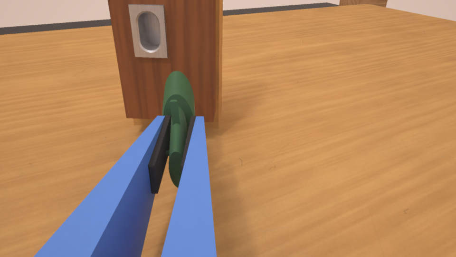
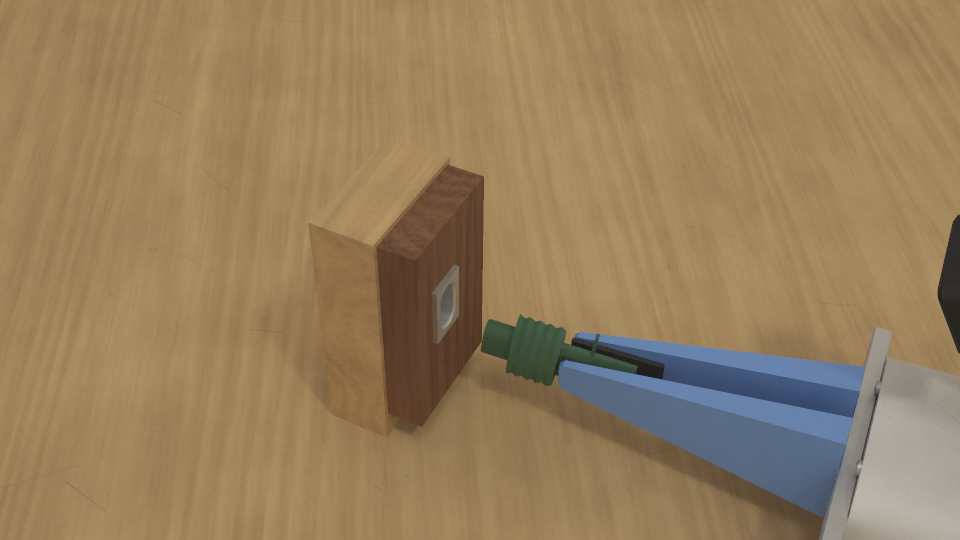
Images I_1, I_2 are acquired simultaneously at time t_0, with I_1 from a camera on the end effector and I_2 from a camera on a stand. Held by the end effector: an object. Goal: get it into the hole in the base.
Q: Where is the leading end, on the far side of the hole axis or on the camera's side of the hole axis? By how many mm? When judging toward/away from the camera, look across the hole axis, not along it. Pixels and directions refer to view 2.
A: far side, 27 mm

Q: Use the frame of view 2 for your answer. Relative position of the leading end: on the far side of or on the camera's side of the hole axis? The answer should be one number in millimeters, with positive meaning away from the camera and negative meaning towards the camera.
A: 27

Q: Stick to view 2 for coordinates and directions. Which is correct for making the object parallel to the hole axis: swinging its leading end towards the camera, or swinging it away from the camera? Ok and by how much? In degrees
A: away, 11°

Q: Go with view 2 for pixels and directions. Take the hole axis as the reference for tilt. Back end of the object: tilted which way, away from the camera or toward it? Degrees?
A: Away from the camera, 11°

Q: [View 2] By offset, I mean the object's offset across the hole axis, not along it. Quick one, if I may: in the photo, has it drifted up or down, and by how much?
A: Down, 5 mm

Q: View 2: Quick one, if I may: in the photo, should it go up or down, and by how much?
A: Up, 5 mm

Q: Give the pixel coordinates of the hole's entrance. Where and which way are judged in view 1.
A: (148, 32)

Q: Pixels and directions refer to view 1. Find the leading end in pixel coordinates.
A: (179, 89)

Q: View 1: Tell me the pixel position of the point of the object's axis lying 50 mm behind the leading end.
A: (178, 166)

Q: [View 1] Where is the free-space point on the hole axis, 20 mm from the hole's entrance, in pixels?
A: (134, 45)

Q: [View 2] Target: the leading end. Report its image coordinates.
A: (484, 335)

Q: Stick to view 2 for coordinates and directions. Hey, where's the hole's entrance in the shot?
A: (448, 305)

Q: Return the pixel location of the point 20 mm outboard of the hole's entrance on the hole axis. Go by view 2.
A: (504, 326)

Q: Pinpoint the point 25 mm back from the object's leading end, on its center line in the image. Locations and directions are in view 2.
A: (555, 357)

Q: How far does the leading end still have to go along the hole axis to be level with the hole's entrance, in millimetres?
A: 7 mm

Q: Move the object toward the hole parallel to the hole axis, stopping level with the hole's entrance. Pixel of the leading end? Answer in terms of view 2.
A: (467, 328)

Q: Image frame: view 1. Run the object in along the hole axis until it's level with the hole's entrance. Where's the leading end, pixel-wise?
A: (182, 83)

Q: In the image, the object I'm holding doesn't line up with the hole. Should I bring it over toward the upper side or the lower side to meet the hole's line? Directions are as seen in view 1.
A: upper

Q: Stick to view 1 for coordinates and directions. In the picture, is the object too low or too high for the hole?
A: It's too low in the picture.
